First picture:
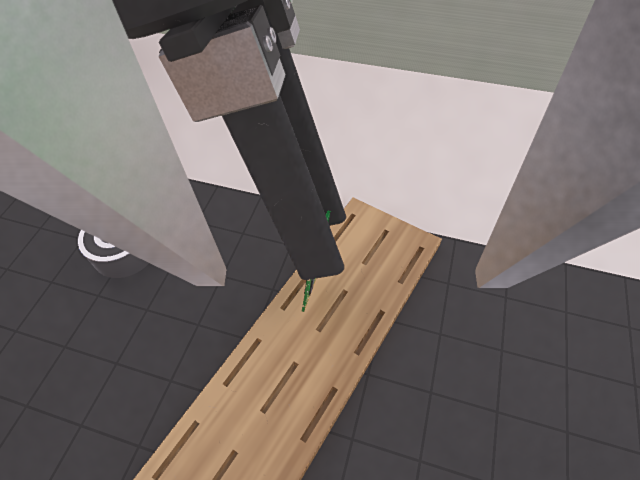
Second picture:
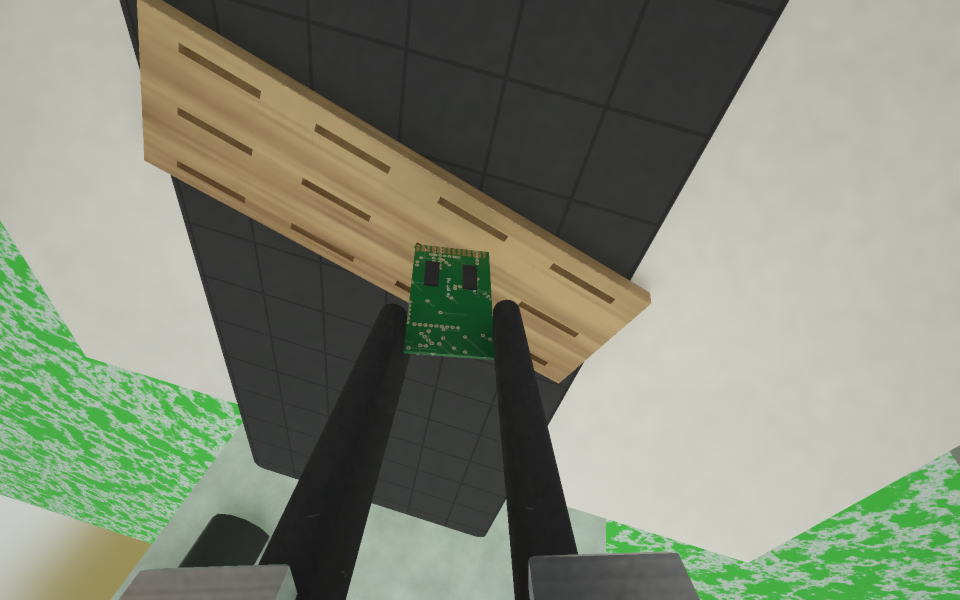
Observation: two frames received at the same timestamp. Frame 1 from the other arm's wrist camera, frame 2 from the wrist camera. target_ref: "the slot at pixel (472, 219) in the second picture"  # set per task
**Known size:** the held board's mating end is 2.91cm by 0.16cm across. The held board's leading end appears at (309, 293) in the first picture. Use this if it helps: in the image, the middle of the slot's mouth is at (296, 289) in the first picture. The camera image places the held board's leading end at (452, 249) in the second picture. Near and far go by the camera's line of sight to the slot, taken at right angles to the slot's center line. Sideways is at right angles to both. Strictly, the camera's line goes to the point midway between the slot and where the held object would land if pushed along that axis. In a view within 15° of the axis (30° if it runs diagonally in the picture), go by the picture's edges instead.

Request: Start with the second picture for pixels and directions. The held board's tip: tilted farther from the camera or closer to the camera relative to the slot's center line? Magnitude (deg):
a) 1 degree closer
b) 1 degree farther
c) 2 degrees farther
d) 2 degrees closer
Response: d
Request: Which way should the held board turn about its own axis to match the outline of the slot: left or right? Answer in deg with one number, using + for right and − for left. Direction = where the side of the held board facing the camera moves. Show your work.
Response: Across its tip, its midline runs from (415, 245) to (488, 253)
Matched to the slot, that would run from (417, 236) to (485, 261)
So it's rolled about 18° left
Answer: 18
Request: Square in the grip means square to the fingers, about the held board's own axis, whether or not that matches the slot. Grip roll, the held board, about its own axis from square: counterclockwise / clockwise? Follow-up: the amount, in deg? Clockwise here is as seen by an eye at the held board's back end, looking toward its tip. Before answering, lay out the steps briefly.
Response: Across its tip, its midline runs from (415, 245) to (488, 253)
Square in the fingers, that would run from (415, 250) to (489, 248)
So it's rolled about 11° clockwise
Answer: clockwise, 11 degrees
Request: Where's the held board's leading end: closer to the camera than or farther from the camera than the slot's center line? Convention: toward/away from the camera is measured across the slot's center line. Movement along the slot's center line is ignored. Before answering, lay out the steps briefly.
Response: The second picture: tip at (452, 249), slot at (472, 219)
The first picture: tip at (309, 293), slot at (296, 289)
Let g be the gap along the axis, d the offset away from the second picture's camera, and s the offset to the right in the second picture
s ≈ -2.3 mm
In the second picture it looks 13.8 mm out along the axis: 0.53 g + 0.85 d + 0.01 s = 13.8
In the first picture it looks -3.0 mm out along the axis: 0.47 g - 0.54 d + 0.7 s = -3.0
Solving: g = 9.2 mm, d = 10.5 mm
Answer: farther
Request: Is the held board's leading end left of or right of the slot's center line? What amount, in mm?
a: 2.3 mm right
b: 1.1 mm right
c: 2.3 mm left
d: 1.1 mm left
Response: c
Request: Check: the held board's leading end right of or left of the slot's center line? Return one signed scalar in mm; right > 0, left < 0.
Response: -2.3
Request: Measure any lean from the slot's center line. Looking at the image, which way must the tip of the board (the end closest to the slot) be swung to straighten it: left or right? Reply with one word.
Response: right
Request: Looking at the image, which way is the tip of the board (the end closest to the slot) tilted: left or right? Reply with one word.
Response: left
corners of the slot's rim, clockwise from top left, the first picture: (308, 269), (313, 272), (284, 310), (279, 308)
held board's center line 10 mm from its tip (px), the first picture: (311, 281)
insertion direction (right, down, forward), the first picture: [0.03, 0.56, 0.83]
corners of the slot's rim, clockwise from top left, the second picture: (440, 196), (508, 236), (504, 242), (437, 203)
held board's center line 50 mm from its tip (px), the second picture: (449, 353)
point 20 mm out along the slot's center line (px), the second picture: (460, 246)
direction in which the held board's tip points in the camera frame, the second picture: [-0.02, -0.74, 0.67]
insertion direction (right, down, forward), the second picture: [0.21, -0.62, 0.75]
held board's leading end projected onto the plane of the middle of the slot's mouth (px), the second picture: (458, 237)
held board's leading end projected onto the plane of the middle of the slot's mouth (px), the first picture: (310, 300)
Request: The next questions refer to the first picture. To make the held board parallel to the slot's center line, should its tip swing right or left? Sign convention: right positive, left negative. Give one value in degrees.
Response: 11
